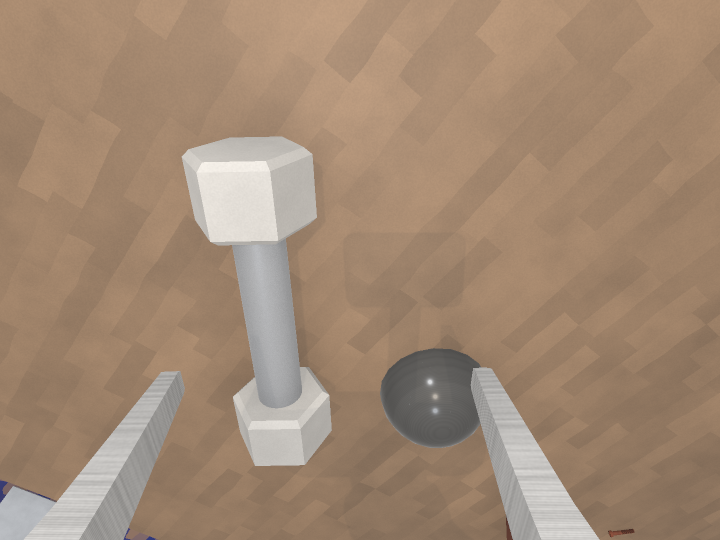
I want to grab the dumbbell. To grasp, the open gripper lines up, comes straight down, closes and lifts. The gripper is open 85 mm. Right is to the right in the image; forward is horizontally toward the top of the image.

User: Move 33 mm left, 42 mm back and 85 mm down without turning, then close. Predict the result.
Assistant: It's held firmly, and lifts cleanly.
